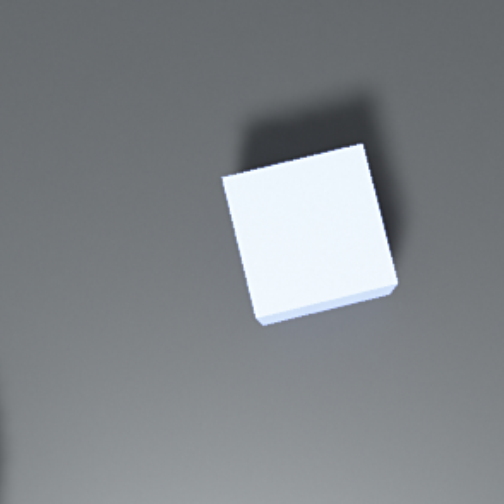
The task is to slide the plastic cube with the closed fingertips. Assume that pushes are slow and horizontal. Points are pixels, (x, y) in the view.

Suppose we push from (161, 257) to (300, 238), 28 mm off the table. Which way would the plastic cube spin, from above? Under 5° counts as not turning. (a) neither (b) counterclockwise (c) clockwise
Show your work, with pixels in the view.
In the view, it goes mostly right.
The center of mass is at (310, 239).
The push's line passes through the center of mass.
Pushing right, through the center of mass, slides it with almost no turn.
Answer: a
